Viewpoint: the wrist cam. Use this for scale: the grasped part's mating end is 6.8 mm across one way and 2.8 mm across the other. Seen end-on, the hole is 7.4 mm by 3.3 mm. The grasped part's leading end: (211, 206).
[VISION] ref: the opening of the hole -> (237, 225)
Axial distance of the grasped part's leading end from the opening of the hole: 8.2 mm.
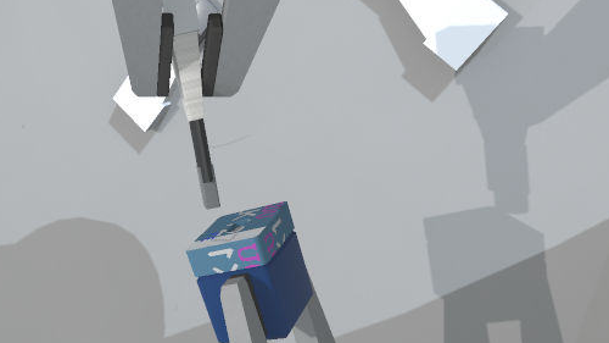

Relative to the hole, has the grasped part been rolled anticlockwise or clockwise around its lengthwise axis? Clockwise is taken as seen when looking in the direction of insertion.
anticlockwise
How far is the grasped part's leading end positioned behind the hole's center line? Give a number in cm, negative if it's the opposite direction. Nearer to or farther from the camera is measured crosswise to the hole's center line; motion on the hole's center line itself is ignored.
-1.04
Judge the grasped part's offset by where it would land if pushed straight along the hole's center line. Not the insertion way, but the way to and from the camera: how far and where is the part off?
10.4 mm too close to the camera
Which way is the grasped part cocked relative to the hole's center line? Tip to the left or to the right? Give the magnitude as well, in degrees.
8° left
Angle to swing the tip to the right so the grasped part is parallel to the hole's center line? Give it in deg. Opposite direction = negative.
+8
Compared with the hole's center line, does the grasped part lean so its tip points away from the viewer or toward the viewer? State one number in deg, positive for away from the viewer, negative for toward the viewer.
-5
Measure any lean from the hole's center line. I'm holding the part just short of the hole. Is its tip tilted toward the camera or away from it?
Toward the camera.
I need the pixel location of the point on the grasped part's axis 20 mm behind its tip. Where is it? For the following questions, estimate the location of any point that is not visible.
(193, 103)
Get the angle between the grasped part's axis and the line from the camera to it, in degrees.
82
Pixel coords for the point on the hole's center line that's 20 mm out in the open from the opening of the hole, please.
(208, 136)
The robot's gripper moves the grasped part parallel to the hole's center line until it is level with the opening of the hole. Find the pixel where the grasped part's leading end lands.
(224, 243)
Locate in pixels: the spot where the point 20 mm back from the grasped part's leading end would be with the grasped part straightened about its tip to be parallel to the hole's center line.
(179, 108)
